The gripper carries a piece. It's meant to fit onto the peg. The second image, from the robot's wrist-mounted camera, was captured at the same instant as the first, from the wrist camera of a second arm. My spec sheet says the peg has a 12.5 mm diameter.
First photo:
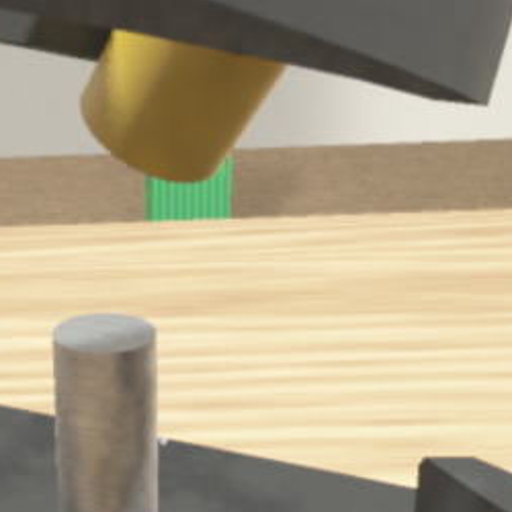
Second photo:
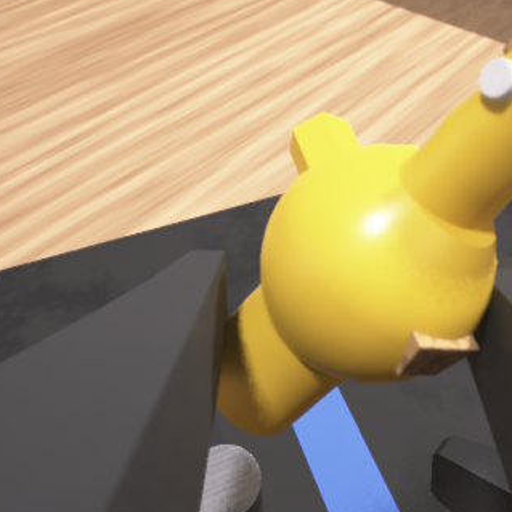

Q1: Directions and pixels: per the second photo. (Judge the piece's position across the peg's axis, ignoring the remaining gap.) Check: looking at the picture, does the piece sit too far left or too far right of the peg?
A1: Too far right
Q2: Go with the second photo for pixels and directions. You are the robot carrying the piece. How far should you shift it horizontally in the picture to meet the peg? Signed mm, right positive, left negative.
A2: -5.9 mm
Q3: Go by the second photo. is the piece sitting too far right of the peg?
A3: yes
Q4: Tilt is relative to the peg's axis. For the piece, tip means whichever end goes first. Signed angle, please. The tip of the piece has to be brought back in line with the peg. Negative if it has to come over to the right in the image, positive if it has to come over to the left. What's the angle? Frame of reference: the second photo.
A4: -35°
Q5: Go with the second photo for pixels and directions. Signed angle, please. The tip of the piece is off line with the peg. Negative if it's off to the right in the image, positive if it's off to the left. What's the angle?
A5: 35°
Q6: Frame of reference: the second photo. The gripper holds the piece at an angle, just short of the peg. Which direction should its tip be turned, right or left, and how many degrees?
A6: Right, 35 degrees
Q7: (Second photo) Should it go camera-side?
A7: Yes.
